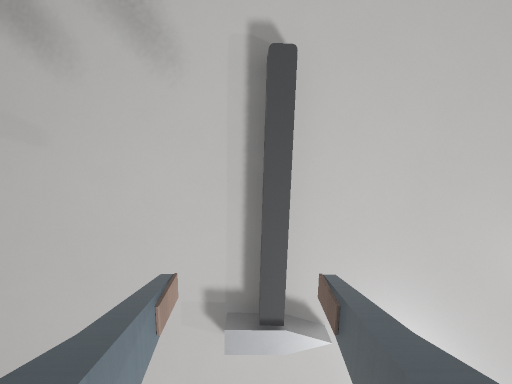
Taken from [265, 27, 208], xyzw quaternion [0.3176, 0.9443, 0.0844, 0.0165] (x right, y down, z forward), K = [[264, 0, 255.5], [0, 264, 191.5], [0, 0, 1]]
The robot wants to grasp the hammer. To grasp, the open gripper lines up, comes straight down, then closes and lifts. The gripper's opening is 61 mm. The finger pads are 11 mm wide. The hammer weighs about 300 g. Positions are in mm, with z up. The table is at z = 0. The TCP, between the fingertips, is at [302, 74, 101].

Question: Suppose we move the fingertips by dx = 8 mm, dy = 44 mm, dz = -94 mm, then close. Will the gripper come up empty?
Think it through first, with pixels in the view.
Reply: Open fingertips: [236, 270] and [311, 270]
Their height above the table: 7 mm
Way in: clear.
The fingers overlap it by 9 mm from their tips.
Width at the pads: 19 mm
Once gripped, the pads press on it head-on.
Weight: about 300 g
Center of mass: [268, 315], 38 mm horizontally from the middle of where it's gripped
The pads can hold that.
Answer: No.

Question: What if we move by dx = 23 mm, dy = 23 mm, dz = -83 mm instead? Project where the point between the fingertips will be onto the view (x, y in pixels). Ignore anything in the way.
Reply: [243, 267]

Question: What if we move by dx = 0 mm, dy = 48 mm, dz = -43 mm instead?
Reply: [295, 305]

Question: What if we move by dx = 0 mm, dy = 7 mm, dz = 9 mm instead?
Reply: [258, 309]

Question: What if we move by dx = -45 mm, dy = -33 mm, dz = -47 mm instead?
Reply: [276, 158]
